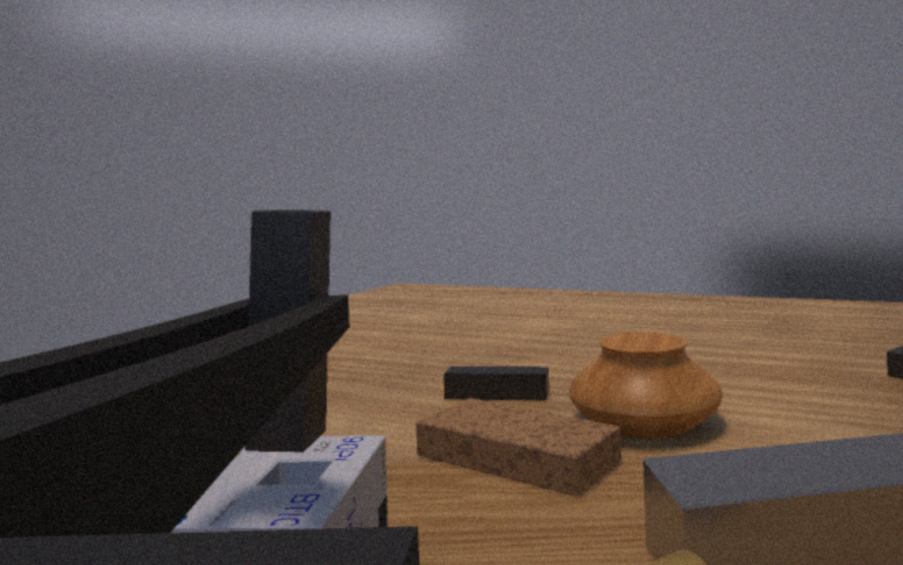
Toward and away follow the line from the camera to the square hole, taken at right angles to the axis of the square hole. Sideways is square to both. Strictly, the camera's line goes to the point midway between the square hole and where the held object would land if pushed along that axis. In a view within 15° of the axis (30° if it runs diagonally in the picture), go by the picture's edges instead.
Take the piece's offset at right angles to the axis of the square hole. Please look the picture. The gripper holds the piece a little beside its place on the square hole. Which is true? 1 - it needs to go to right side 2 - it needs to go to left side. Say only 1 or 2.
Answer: 1
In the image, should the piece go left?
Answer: No
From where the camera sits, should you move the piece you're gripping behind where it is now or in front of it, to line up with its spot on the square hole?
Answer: Behind
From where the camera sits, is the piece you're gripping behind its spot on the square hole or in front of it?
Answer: In front
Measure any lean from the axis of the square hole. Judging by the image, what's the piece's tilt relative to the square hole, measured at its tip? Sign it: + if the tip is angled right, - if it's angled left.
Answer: -2°
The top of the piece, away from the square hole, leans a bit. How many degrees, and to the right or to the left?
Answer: 2° to the right
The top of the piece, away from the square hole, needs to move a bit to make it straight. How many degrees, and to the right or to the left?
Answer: 2° to the left
